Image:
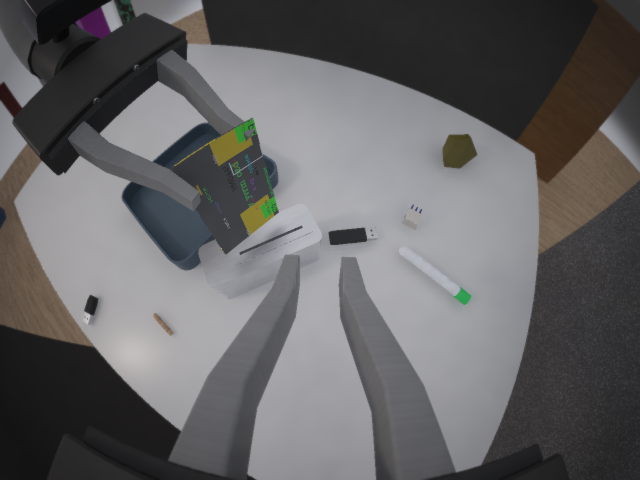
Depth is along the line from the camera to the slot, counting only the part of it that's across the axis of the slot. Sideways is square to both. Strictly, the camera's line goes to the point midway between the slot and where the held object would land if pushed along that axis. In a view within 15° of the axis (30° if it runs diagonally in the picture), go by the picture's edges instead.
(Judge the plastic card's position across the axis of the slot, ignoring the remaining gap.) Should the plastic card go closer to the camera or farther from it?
Closer
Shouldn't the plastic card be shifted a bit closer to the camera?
Yes
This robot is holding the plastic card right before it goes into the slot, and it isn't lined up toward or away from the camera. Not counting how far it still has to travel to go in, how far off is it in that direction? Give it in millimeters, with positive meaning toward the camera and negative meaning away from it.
-6 mm
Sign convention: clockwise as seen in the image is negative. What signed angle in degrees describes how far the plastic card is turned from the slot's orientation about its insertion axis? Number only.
19
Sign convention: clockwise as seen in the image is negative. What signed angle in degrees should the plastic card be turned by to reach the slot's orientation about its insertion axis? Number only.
-19
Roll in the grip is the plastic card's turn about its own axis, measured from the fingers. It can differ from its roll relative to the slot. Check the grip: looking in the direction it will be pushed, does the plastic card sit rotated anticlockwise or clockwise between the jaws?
It sits rotated clockwise between the jaws.
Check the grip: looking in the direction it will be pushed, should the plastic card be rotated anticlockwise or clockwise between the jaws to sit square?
It should be rotated anticlockwise between the jaws.
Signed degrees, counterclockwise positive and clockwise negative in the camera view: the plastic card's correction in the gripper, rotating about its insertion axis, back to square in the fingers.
16°
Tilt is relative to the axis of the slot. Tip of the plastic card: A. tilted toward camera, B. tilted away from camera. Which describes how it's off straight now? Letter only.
A
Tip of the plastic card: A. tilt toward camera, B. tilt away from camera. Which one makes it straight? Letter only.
B
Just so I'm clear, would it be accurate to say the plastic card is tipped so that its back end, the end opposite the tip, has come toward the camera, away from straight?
No
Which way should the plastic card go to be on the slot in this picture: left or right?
right
